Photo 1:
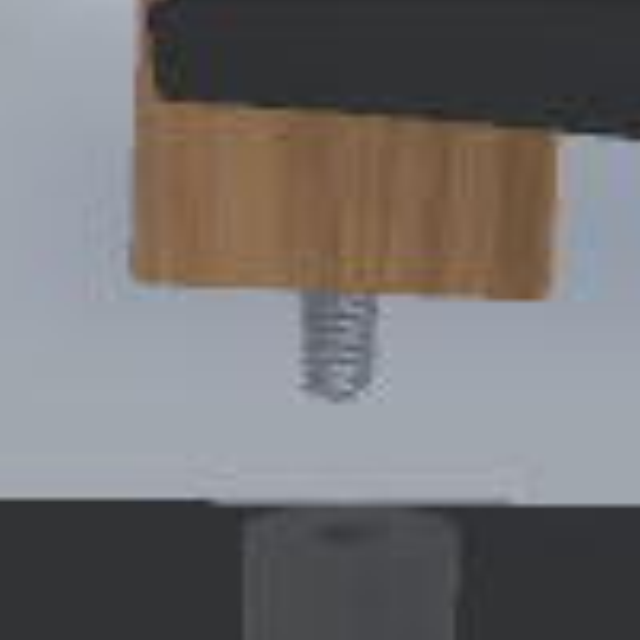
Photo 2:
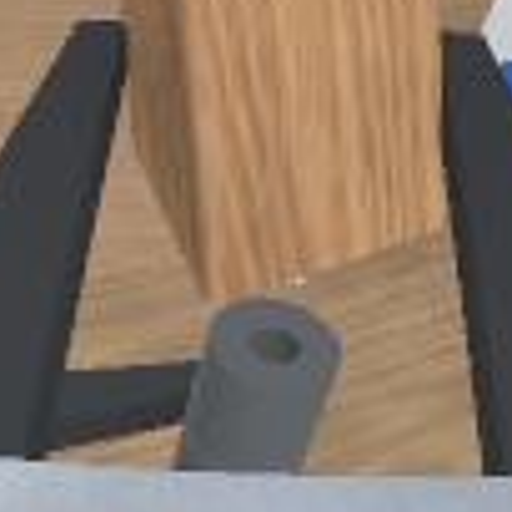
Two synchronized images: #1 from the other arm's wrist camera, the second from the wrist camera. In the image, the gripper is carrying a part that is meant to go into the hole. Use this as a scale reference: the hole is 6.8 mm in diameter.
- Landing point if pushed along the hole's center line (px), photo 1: (334, 532)
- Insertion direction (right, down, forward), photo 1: [0.00, 0.94, 0.33]

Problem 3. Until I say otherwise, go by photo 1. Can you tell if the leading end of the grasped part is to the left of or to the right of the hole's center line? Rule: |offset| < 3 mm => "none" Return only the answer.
none

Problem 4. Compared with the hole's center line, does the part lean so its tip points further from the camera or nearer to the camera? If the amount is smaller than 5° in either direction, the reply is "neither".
Further

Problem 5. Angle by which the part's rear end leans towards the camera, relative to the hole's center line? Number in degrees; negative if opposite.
+17
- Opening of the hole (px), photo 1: (349, 530)
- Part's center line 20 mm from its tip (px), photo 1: (345, 150)
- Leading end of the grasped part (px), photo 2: (289, 267)
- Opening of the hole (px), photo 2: (275, 343)

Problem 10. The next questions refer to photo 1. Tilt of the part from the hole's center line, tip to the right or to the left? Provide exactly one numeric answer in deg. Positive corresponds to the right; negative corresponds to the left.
-2
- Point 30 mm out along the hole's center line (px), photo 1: (352, 163)
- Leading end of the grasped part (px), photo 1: (335, 385)
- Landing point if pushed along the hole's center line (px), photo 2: (268, 337)

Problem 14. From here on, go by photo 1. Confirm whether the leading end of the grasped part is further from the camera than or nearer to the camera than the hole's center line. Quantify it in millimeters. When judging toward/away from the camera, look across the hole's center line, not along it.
Nearer, 0.4 mm
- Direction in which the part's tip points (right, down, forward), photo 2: [0.08, 0.82, 0.56]

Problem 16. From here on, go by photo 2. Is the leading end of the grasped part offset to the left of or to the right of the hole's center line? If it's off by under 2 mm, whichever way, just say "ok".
ok

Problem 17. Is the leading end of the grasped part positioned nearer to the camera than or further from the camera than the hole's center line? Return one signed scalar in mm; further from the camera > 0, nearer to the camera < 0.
+0.8
